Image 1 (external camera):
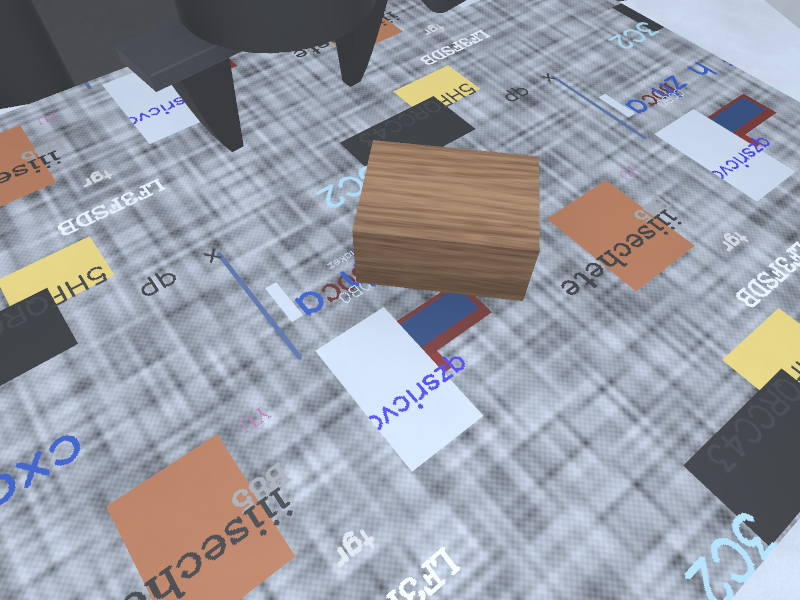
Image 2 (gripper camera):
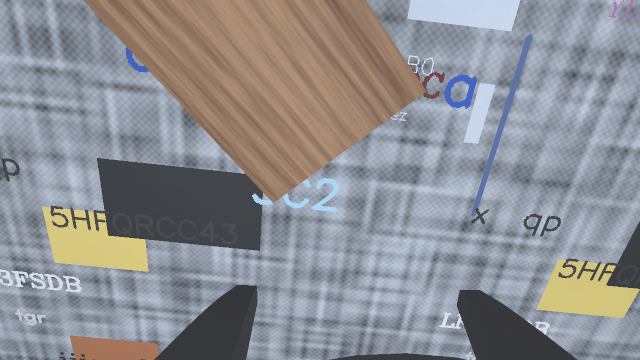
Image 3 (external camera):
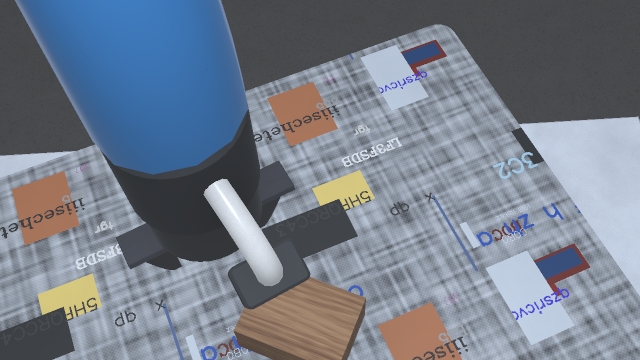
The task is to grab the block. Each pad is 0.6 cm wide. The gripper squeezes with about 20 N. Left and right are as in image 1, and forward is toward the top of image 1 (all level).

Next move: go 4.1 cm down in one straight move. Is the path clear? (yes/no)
yes
